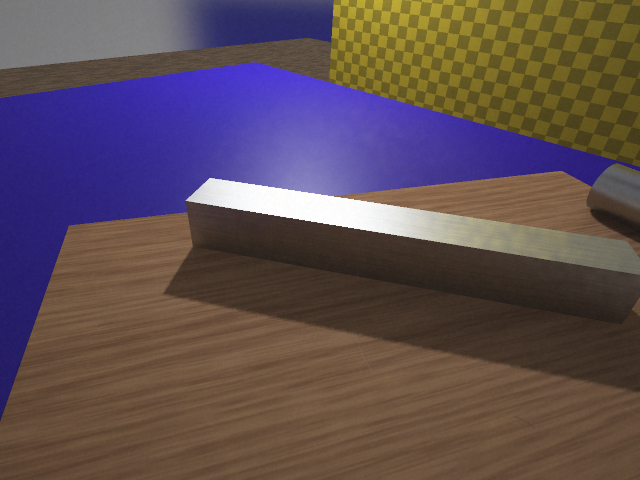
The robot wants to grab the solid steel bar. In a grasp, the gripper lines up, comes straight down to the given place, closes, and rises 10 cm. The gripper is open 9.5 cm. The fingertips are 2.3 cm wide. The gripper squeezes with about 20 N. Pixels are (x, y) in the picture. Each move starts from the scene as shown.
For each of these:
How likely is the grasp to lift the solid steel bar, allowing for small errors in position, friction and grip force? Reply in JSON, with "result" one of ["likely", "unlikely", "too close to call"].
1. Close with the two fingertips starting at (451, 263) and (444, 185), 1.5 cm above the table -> {"result": "unlikely"}
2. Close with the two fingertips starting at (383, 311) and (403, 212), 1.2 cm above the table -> {"result": "too close to call"}
